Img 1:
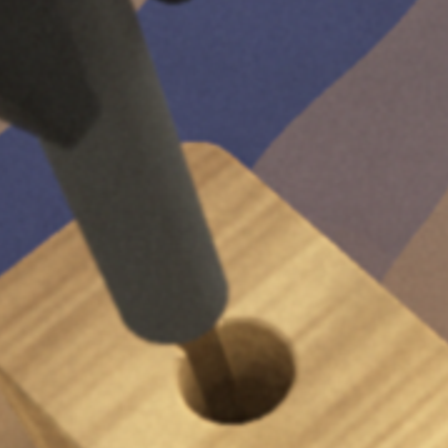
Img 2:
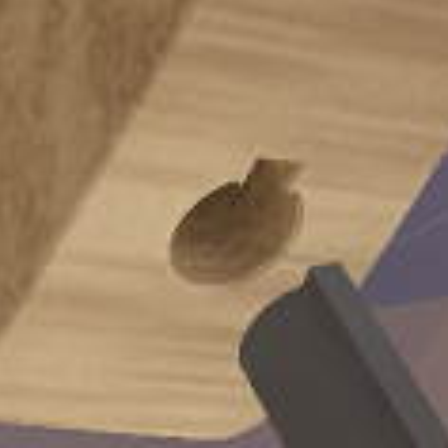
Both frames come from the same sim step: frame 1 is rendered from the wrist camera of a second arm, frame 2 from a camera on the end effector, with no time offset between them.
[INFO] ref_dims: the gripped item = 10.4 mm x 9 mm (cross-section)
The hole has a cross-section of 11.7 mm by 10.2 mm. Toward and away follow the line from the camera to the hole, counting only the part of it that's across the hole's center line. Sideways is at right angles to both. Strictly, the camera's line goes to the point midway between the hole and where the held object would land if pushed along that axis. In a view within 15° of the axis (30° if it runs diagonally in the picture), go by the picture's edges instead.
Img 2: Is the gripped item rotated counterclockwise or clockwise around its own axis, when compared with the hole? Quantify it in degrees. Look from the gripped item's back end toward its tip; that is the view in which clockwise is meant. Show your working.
Across its tip, its midline runs from (244, 336) to (349, 317)
Matched to the hole, that would run from (251, 323) to (342, 331)
So it's rolled about 17° counterclockwise
So: Counterclockwise, 17°
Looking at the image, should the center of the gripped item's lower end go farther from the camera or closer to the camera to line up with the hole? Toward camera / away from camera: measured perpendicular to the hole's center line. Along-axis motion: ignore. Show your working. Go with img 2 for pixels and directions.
Img 2: tip at (297, 327), hole at (235, 235)
Img 1: tip at (174, 299), hole at (235, 371)
Let g be the gap along the axis, d the offset away from img 2's camera, and s the offset to the right in img 2
s ≈ 0.5 mm
In img 2 it looks 7.7 mm out along the axis: 0.75 g + 0.66 d = 7.7
In img 1 it looks -2.6 mm across the axis (right is positive): 0.97 d + 0.23 s = -2.6
Solving: g = 12.7 mm, d = -2.8 mm
So: Farther
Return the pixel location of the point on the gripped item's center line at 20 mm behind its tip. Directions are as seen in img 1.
(119, 162)
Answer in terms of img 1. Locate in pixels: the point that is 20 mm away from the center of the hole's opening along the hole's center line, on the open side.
(192, 253)
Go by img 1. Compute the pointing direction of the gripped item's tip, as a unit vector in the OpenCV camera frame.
[-0.04, 0.46, 0.89]
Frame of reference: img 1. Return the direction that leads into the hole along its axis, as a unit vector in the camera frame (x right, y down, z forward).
[-0.04, 0.46, 0.89]
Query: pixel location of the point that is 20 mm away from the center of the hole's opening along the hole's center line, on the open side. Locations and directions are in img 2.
(346, 426)
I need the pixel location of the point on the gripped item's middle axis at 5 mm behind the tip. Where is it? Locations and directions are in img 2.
(327, 378)
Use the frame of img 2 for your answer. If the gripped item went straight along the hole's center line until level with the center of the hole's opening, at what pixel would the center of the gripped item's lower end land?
(228, 210)
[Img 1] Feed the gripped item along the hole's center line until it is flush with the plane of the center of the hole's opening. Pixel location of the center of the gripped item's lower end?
(202, 371)
